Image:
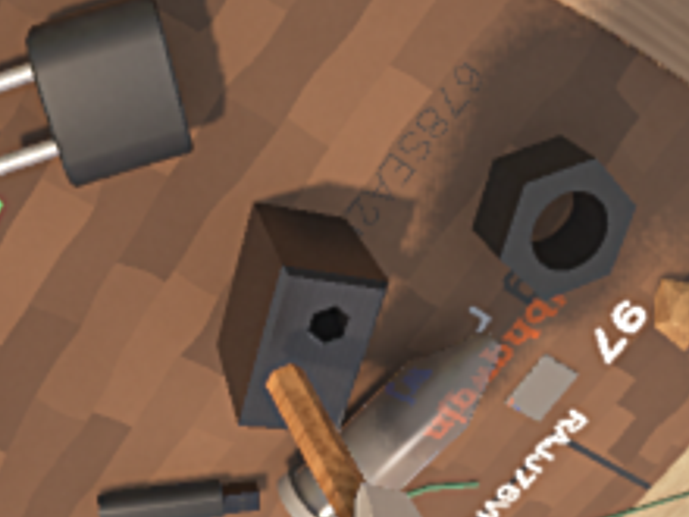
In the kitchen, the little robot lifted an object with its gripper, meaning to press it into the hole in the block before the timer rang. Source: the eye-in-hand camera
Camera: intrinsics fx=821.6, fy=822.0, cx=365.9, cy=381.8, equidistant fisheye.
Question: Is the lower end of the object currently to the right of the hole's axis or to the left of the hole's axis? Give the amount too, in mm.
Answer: left, 14.0 mm

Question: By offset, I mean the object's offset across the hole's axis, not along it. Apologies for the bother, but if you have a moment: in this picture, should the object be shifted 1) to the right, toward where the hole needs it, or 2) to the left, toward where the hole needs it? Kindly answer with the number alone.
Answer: 1

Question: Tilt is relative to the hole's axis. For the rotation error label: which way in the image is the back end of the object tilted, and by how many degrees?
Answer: Right, 5°

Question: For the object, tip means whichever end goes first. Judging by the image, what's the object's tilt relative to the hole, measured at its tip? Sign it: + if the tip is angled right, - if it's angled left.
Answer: -5°

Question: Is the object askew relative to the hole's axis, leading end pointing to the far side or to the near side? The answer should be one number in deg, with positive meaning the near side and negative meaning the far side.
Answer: 25

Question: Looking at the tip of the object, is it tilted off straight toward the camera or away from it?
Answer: Toward
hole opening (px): (329,326)
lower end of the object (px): (284,376)
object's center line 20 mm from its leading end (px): (323,448)
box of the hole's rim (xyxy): [309, 307, 349, 343]
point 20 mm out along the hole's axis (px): (352,372)
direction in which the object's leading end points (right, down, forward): [-0.46, -0.77, 0.45]
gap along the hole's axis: 11.3 mm
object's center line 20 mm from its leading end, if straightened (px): (304,430)
